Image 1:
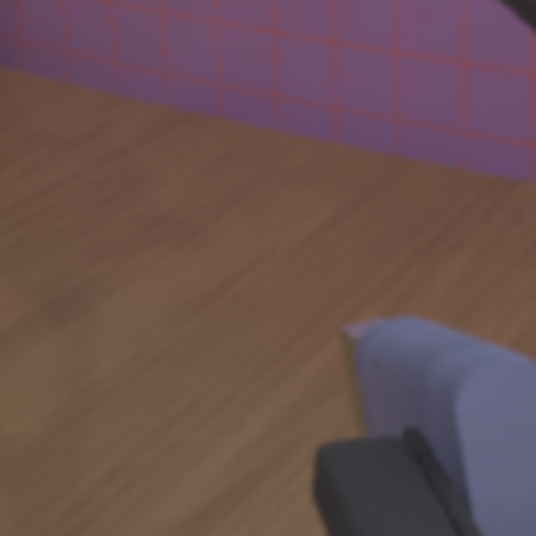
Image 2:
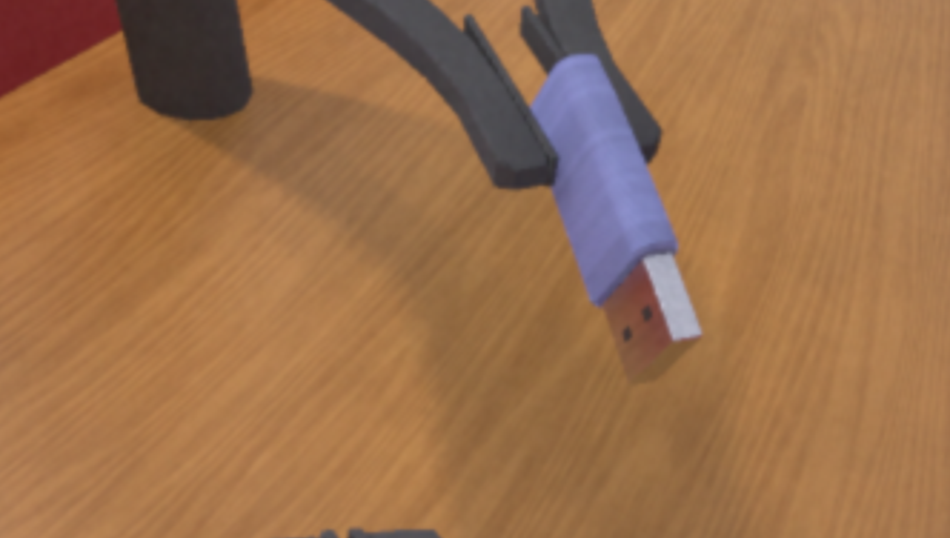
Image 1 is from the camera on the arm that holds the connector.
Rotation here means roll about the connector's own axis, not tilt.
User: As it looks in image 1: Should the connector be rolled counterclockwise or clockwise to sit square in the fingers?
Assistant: Clockwise

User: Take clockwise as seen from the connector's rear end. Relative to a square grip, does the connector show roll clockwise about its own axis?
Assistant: No

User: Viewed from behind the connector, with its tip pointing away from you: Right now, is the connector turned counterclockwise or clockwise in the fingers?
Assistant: Counterclockwise
